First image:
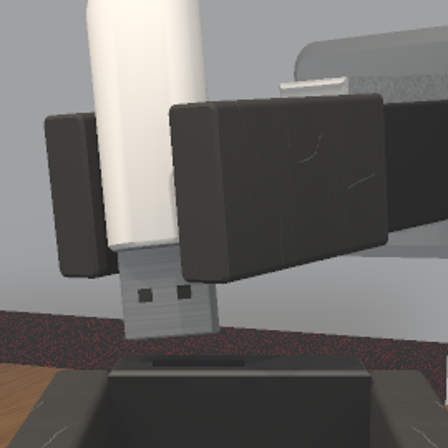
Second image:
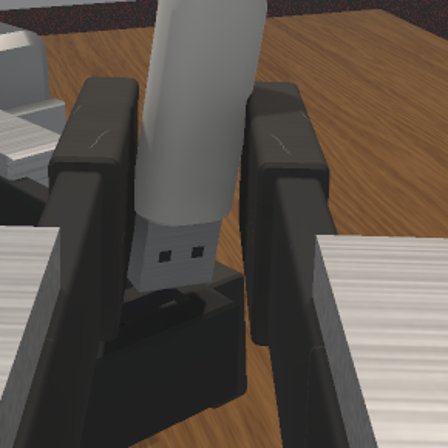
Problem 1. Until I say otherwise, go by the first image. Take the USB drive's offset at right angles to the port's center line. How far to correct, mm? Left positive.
-3.3 mm
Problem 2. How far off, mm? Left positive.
3.3 mm
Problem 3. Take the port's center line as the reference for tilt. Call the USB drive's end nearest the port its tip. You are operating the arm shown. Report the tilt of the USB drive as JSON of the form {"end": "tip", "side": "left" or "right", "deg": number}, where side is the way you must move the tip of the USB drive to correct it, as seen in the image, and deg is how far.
{"end": "tip", "side": "left", "deg": 5}
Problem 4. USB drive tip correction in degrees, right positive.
-5
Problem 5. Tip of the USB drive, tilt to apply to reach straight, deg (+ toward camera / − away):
-7°
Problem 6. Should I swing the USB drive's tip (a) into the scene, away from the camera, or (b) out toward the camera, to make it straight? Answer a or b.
a
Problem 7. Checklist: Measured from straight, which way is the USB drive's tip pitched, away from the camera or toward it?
The tip is pitched 7° toward the camera.
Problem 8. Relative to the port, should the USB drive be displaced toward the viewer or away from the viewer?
Toward the viewer
